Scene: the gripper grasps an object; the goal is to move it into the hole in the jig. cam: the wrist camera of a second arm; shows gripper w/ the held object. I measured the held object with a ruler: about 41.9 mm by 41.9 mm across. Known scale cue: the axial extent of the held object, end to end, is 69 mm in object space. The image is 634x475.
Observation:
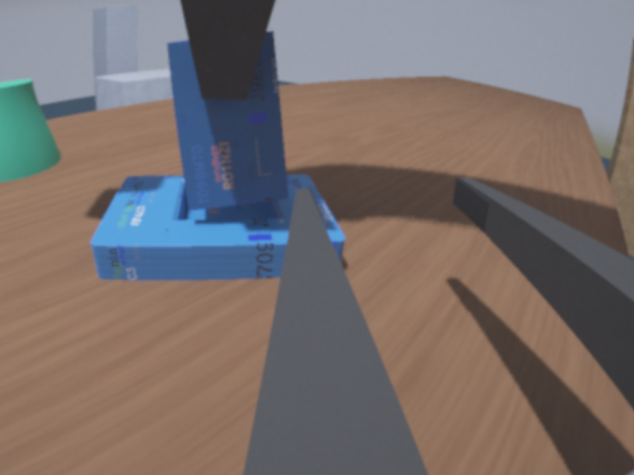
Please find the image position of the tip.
(237, 191)

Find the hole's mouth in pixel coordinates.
(226, 196)

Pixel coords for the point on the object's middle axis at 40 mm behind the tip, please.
(227, 105)

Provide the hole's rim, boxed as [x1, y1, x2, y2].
[177, 179, 279, 218]

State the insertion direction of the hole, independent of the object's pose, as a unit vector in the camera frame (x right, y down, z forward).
[-0.05, 0.92, 0.38]

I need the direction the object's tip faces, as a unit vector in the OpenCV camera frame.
[0.09, 0.96, 0.27]

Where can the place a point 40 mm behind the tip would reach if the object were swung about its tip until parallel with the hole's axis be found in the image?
(239, 106)

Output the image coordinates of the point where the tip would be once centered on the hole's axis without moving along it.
(226, 183)

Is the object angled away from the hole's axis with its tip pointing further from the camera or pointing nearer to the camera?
Nearer

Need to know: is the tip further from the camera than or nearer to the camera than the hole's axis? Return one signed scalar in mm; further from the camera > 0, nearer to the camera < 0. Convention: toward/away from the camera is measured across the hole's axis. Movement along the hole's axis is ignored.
-9.7

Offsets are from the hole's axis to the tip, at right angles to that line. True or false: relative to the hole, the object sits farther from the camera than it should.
False

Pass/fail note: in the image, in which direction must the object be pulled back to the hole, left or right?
Left

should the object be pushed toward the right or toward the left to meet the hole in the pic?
toward the left

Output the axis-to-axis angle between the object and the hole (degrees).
11°

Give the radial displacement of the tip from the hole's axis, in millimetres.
11.0 mm
